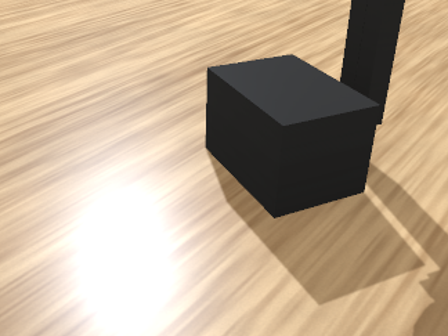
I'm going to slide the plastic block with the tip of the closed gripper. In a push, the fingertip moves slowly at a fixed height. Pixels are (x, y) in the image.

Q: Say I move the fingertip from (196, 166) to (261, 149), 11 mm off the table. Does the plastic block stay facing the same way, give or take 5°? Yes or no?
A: Yes
